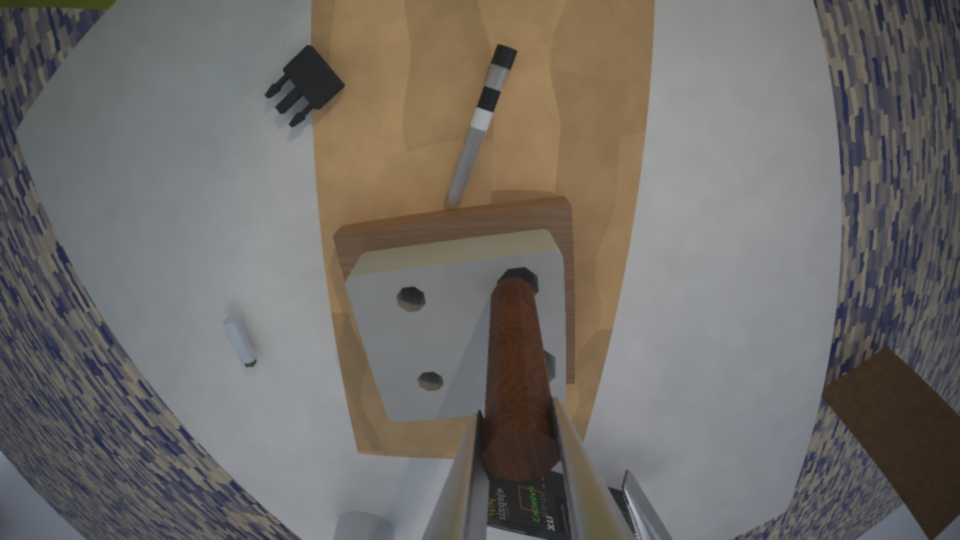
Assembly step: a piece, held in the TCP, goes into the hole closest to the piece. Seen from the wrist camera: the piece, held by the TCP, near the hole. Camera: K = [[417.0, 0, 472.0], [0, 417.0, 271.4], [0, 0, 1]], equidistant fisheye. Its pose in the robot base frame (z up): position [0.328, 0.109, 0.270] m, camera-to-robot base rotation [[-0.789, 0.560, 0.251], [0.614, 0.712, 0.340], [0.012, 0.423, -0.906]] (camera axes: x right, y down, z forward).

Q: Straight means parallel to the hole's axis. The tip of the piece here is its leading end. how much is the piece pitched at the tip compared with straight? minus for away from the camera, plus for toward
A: -5°
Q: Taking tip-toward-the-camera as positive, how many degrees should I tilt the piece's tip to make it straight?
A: 5 degrees
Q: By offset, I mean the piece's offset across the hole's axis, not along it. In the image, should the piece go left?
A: No
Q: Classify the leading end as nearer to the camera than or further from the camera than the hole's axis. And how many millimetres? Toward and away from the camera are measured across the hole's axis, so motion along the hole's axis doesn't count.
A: 2 mm further
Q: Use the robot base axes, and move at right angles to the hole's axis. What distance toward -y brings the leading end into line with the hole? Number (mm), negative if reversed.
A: 0
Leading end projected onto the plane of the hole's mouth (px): (511, 290)
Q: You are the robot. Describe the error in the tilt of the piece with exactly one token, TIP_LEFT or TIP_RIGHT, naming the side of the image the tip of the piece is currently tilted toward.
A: TIP_RIGHT
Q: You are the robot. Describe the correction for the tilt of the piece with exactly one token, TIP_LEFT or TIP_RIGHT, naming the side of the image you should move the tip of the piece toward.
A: TIP_LEFT
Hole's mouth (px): (518, 286)
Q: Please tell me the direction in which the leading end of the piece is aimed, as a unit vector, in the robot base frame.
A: [-0.02, 0.10, -1.00]
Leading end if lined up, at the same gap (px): (519, 292)
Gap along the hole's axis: 8 mm
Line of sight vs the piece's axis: 25°
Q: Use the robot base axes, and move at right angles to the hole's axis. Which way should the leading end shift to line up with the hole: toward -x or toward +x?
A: -x
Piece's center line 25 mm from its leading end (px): (514, 317)
